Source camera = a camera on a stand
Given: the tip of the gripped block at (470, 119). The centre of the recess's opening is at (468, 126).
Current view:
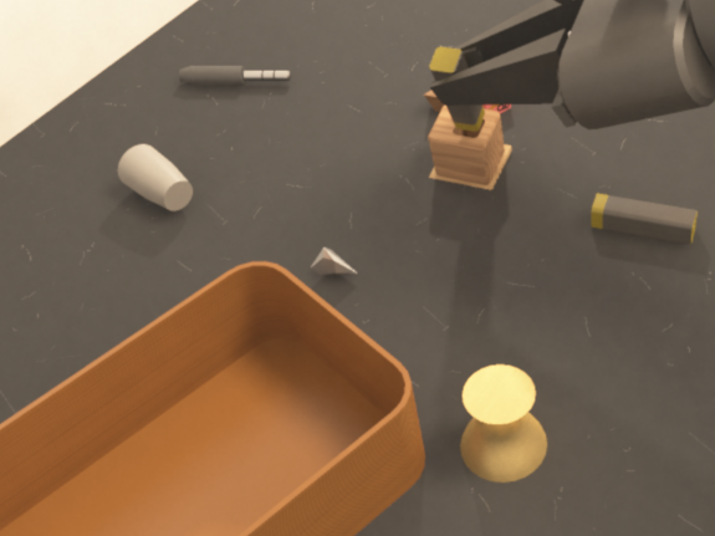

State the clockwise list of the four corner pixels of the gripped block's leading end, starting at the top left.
(461, 106), (486, 109), (478, 132), (453, 128)
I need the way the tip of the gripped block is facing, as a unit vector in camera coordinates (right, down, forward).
[0.20, 0.42, 0.88]
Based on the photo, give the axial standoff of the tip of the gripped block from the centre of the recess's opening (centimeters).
0.69 cm
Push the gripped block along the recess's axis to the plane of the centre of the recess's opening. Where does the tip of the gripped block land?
(471, 127)
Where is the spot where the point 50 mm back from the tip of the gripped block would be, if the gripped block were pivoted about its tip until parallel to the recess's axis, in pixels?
(459, 51)
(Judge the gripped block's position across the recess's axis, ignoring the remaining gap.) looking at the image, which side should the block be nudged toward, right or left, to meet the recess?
left
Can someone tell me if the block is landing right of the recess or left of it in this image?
It's landing right of it.
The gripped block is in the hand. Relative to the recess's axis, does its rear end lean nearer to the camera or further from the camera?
nearer
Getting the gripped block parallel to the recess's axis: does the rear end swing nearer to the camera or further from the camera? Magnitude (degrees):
further, 9°
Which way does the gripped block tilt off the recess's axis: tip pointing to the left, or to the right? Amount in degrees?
right, 8°
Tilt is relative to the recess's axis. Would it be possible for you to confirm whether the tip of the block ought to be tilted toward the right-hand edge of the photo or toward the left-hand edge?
It ought to be tilted toward the left-hand edge.
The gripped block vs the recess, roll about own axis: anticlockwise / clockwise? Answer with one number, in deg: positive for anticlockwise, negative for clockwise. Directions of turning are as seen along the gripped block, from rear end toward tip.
0
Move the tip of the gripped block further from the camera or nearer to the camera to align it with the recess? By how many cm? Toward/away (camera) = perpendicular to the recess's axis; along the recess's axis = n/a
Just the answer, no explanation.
further, 0.12 cm
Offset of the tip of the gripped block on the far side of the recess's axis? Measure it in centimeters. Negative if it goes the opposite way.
-0.12
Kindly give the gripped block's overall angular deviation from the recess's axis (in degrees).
12°
